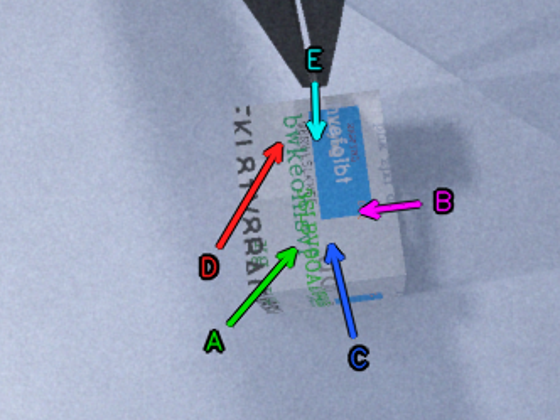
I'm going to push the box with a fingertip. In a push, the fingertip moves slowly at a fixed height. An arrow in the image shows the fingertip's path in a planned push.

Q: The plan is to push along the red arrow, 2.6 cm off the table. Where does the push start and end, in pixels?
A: From (219, 246) to (279, 145)

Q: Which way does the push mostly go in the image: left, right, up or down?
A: up

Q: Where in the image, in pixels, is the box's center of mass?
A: (321, 205)

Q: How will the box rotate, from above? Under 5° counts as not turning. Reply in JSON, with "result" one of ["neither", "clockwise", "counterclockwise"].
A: {"result": "clockwise"}
